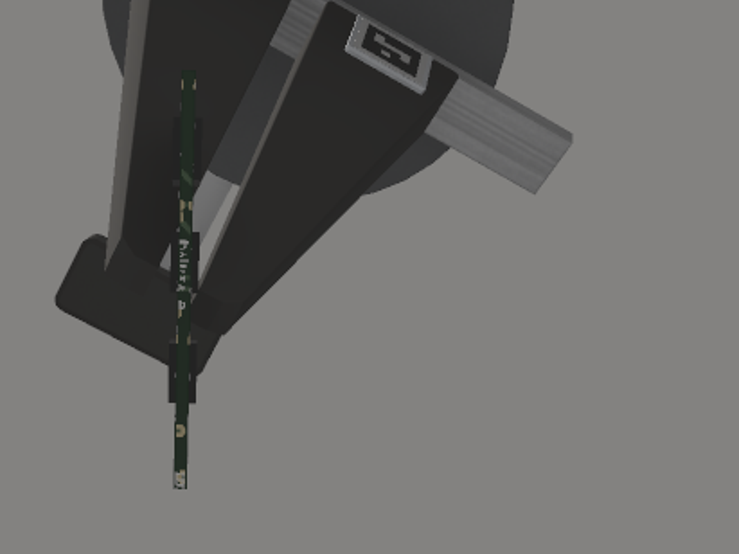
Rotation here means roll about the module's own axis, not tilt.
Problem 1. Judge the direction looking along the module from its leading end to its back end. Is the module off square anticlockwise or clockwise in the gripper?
anticlockwise
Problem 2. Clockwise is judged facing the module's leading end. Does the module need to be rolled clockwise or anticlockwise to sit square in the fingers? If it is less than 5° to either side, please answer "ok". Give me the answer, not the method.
clockwise
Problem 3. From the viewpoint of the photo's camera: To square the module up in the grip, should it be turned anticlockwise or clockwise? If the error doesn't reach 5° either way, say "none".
clockwise
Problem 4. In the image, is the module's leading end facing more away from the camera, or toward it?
toward
